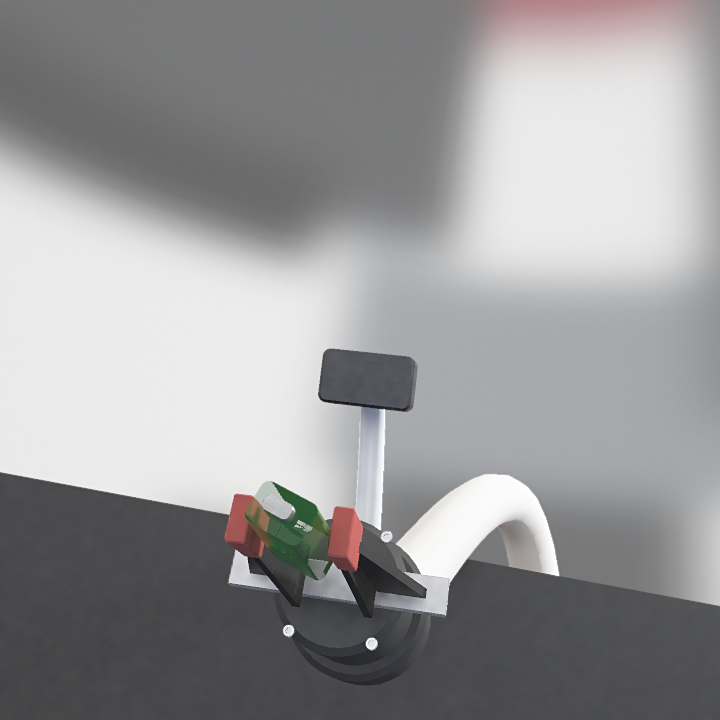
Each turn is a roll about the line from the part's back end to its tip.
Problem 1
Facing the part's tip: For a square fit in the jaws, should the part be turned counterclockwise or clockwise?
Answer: counterclockwise
